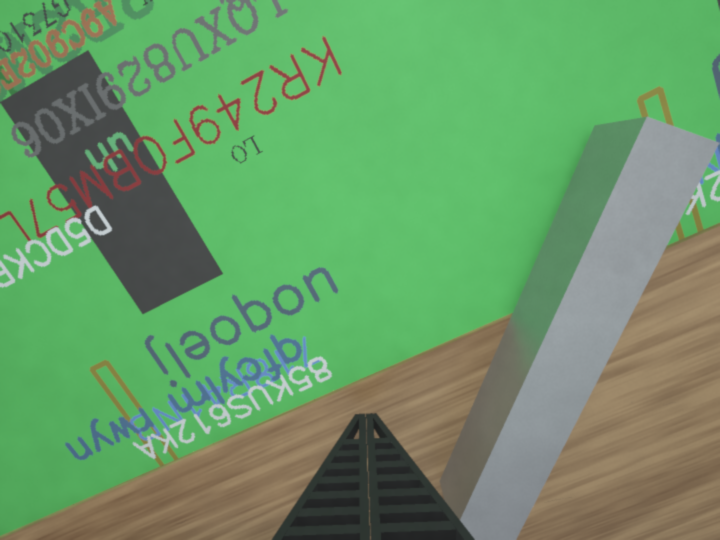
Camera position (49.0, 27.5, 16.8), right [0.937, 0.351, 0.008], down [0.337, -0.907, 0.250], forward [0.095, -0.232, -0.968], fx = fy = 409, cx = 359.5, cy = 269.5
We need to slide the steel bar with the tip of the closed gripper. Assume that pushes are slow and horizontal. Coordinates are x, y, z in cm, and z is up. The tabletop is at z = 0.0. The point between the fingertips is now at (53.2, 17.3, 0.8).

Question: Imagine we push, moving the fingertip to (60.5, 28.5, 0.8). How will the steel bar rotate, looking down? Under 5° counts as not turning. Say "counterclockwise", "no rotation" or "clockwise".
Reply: clockwise

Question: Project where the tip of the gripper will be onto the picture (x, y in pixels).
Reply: (635, 244)

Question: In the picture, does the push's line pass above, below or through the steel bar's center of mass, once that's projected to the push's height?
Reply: Above it
